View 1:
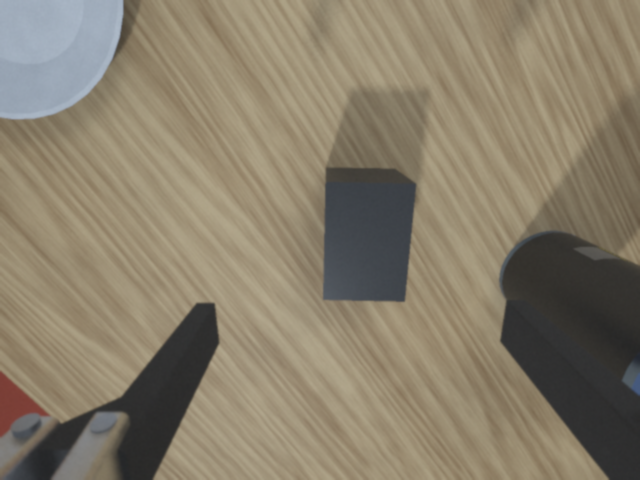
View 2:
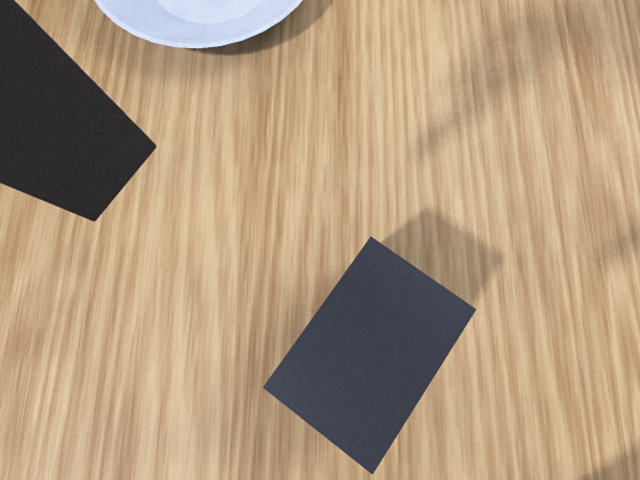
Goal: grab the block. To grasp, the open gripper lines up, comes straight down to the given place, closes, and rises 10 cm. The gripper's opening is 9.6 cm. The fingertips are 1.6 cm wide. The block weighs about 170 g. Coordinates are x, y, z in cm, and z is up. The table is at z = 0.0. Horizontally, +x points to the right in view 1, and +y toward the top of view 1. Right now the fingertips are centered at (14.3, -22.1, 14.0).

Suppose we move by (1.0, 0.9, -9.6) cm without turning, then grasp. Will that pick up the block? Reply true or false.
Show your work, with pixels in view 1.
Open fingertips: (279, 224) and (446, 221)
Their height above the table: 4.5 cm
Way in: clear.
The fingers overlap it by 1.7 cm from their tips.
Width at the pads: 4.6 cm
Once gripped, the pads press on it head-on.
Weight: about 170 g
Center of mass: (362, 228), 0.7 cm horizontally from the middle of where it's gripped
The pads can hold that.
Answer: true

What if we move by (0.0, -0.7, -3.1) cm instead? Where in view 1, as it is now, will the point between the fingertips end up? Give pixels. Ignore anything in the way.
(352, 298)

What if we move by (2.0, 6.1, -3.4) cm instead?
(410, 130)

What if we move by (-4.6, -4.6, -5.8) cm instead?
(259, 342)

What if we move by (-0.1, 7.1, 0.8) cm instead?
(364, 95)

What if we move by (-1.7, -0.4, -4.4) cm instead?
(312, 279)

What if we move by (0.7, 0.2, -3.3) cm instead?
(368, 278)

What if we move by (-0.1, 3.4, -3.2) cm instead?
(352, 203)
